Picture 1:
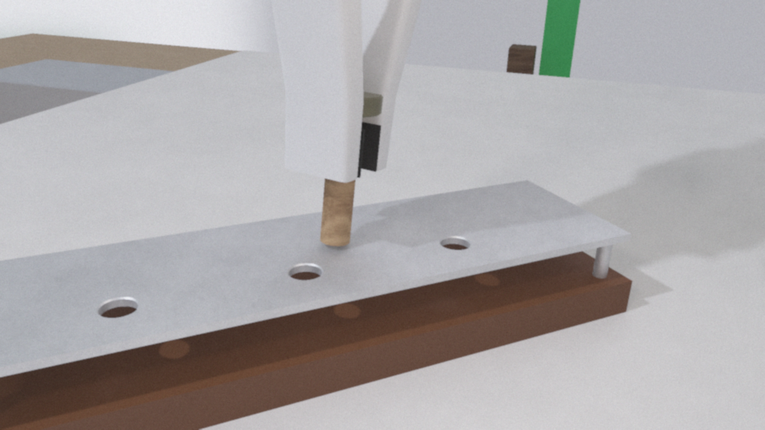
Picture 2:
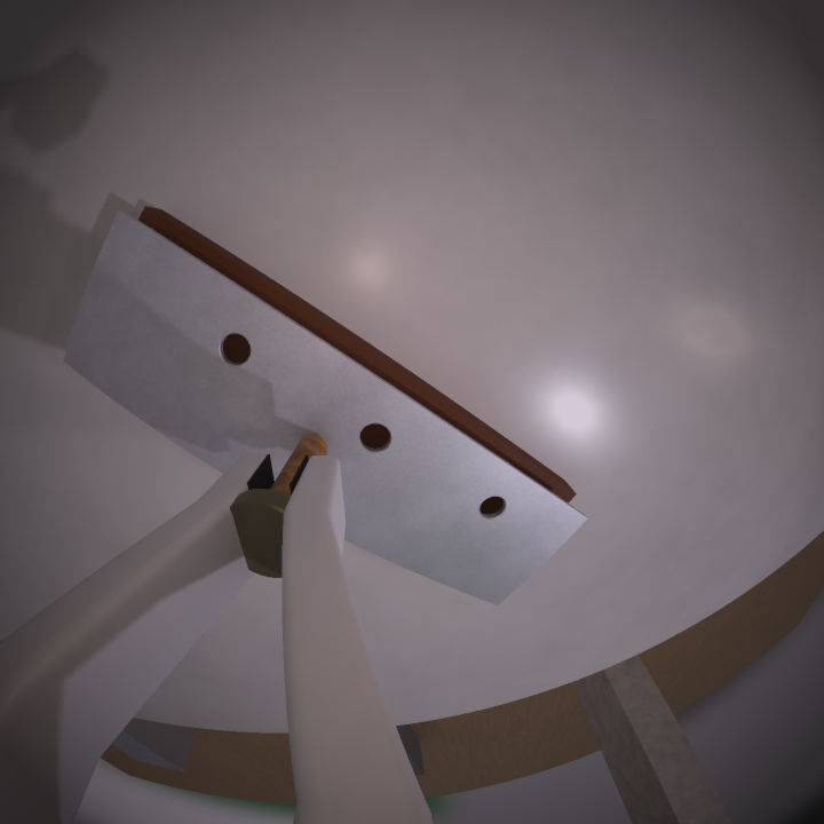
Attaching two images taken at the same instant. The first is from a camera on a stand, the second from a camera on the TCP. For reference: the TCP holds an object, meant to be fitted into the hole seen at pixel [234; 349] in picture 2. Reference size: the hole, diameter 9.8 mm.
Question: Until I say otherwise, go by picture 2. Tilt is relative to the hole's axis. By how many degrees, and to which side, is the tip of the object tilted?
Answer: 6.2° to the right
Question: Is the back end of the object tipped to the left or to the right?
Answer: left
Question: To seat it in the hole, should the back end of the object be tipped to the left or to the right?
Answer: right
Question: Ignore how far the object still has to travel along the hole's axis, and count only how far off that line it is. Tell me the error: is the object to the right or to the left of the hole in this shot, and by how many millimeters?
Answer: To the right, 22 millimeters
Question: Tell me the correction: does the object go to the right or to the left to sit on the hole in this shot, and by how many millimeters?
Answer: To the left, 22 millimeters
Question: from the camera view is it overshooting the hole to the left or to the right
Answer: to the right
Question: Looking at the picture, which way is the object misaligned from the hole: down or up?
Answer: Down
